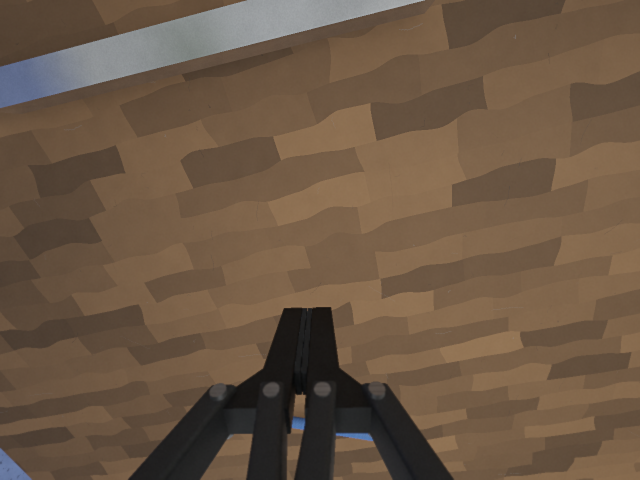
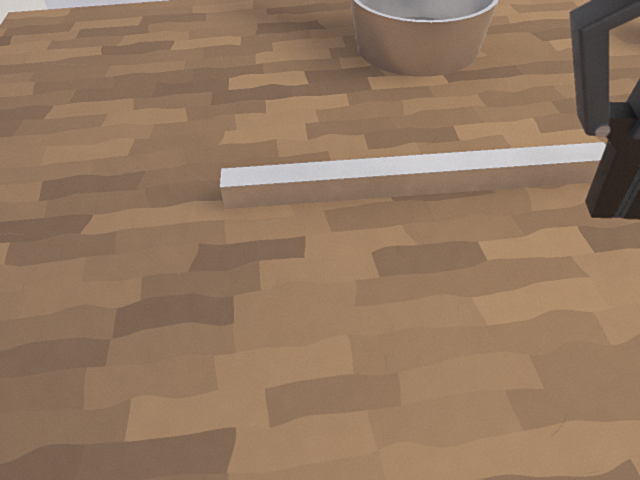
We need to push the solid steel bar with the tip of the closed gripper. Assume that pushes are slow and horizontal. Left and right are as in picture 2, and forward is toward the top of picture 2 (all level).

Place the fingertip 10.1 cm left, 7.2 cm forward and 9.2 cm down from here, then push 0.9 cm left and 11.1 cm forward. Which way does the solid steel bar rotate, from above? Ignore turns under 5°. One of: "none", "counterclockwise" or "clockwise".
clockwise
